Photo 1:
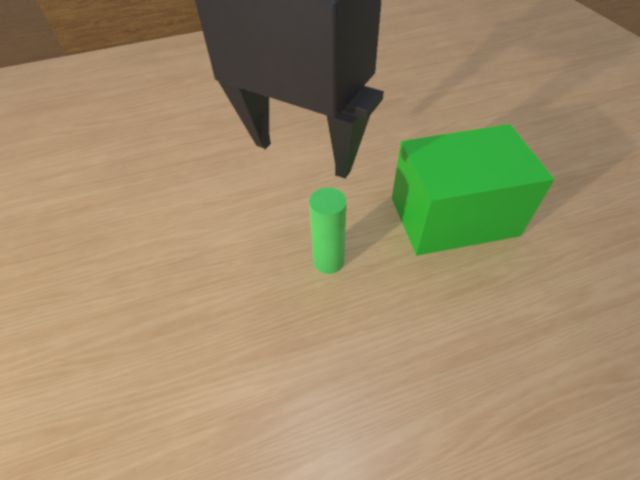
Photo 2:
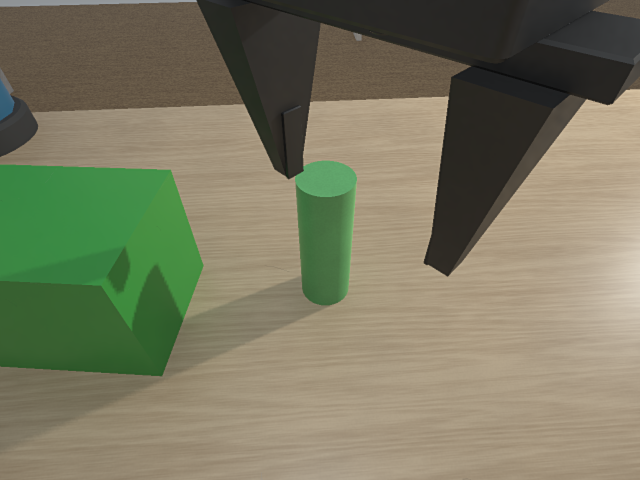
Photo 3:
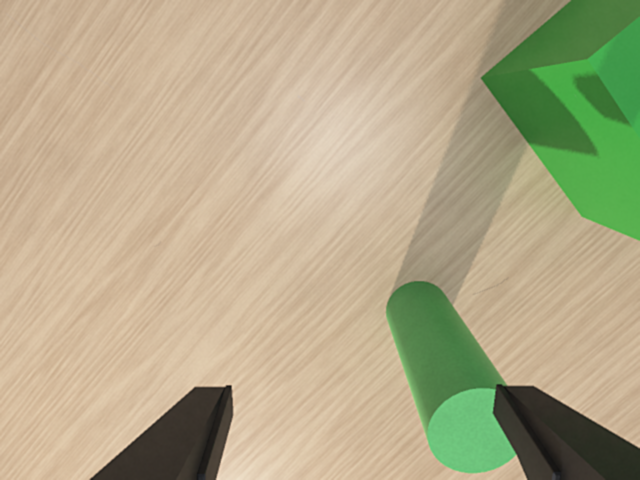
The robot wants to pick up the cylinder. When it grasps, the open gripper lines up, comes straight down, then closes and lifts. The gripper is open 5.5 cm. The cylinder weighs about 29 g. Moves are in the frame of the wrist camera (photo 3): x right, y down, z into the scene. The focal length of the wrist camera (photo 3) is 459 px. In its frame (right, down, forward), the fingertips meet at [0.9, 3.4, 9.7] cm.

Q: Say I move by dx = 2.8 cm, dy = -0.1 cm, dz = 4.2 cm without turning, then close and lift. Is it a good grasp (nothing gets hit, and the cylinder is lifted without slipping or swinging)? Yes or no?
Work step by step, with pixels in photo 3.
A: Open fingertips: [352, 347] and [533, 347]
Their height above the table: 3.9 cm
Way in: clear.
The fingers overlap it by 3.1 cm from their tips.
Width at the pads: 2.3 cm
Once gripped, the pads press on it about 10° from head-on.
Weight: about 29 g
Center of mass: [440, 357], 0.6 cm horizontally from the middle of where it's gripped
The pads can hold that.
Answer: Yes
